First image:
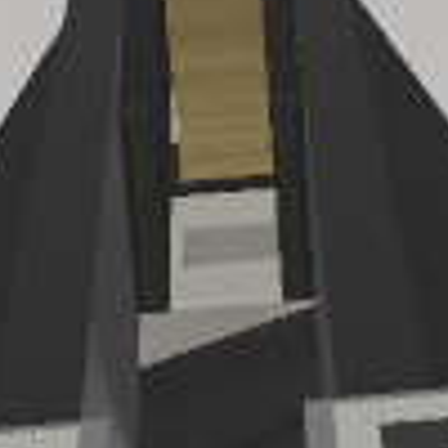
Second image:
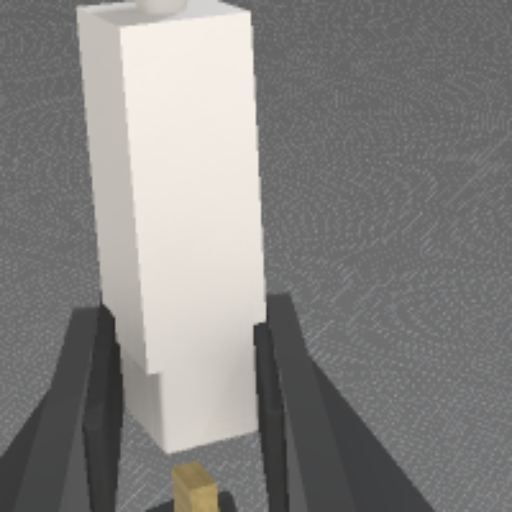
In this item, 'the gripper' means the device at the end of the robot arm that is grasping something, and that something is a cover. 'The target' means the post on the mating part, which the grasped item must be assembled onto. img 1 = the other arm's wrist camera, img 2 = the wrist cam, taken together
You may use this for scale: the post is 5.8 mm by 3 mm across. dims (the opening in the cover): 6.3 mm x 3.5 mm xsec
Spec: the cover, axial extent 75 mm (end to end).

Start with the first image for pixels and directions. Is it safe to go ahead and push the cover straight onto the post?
Yes. It's lined up and straight, so slide it straight on.

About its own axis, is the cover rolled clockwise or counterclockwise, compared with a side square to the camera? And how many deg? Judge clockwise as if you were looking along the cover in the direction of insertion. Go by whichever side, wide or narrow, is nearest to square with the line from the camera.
1.6° counterclockwise

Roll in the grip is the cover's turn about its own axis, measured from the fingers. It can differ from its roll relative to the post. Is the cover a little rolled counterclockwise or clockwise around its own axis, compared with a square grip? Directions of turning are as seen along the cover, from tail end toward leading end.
counterclockwise
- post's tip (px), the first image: (227, 161)
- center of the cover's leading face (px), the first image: (230, 243)
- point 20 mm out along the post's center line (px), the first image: (245, 388)
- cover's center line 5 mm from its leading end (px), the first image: (235, 300)
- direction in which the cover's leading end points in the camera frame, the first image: [-0.03, -0.87, -0.50]
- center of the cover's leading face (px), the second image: (190, 418)
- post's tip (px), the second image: (193, 475)
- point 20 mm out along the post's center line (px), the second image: (181, 305)
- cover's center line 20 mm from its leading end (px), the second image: (178, 243)
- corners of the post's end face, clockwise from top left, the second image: (171, 467), (196, 460), (216, 483), (190, 490)
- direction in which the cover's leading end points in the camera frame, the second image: [0.03, 0.95, 0.31]
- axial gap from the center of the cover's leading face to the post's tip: 7.0 mm
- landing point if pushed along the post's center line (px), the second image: (194, 475)
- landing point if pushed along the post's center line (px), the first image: (223, 161)
